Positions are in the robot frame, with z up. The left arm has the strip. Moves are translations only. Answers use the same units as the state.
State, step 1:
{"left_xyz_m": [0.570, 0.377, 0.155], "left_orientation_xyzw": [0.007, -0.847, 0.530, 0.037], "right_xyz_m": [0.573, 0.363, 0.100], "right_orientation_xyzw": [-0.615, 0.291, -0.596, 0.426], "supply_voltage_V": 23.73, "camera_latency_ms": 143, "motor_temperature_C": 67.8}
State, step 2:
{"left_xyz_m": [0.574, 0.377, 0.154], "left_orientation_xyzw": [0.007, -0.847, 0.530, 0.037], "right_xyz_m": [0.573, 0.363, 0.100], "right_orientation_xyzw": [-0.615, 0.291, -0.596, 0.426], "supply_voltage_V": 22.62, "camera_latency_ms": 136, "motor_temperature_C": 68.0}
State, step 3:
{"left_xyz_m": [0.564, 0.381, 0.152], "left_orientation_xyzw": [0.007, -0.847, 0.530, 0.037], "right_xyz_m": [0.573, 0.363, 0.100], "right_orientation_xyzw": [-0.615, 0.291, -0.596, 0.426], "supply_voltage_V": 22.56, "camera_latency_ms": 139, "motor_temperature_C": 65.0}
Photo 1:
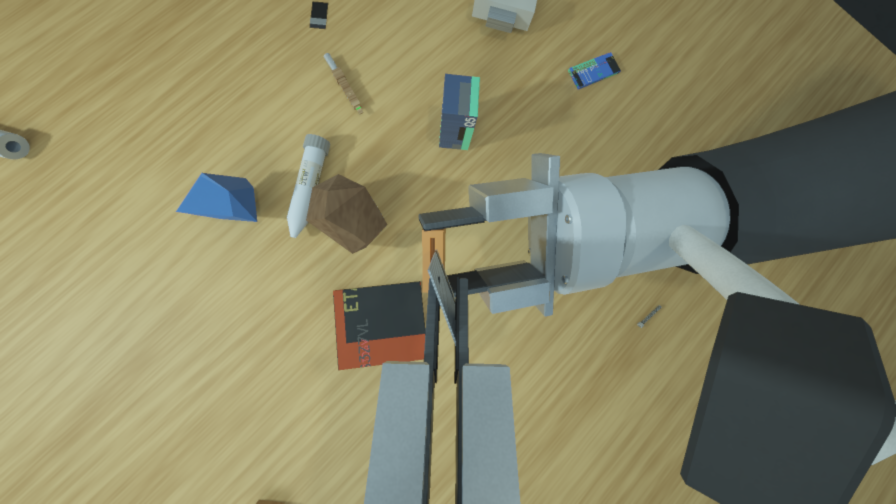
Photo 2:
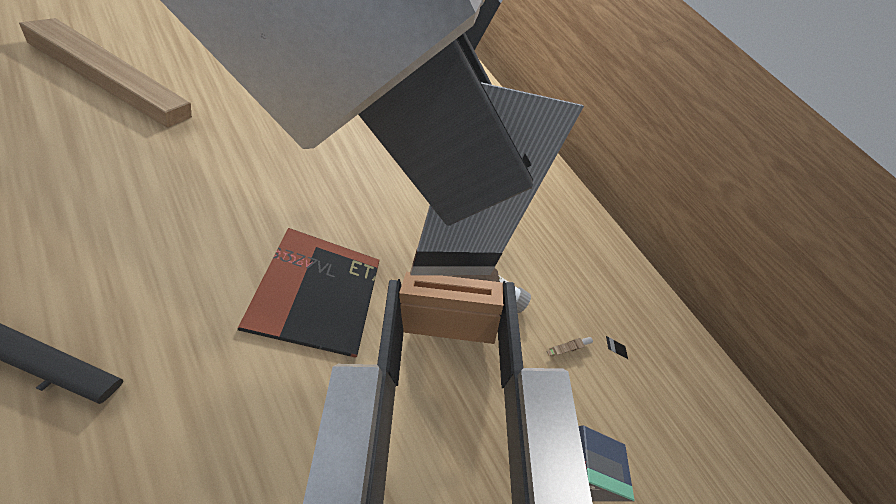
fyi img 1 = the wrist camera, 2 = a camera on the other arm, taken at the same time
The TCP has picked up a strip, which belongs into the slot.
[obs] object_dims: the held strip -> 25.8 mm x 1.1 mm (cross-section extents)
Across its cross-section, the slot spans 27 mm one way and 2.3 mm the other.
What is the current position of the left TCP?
[0.564, 0.381, 0.152]
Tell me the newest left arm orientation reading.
[0.007, -0.847, 0.530, 0.037]
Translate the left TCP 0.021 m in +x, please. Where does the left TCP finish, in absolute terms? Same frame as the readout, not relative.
[0.585, 0.381, 0.152]
